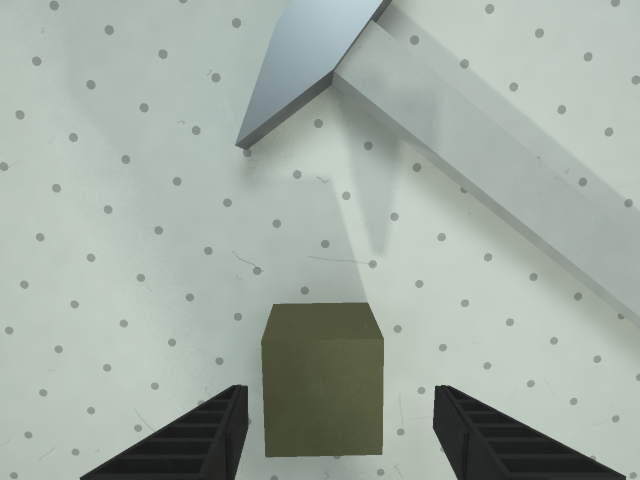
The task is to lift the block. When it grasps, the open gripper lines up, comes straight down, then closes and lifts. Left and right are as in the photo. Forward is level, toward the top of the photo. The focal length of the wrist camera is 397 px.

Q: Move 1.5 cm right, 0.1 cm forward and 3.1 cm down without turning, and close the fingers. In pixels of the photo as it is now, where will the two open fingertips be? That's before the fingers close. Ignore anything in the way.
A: [296, 362] and [447, 362]

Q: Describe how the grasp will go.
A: A finger hits the block on the way in.
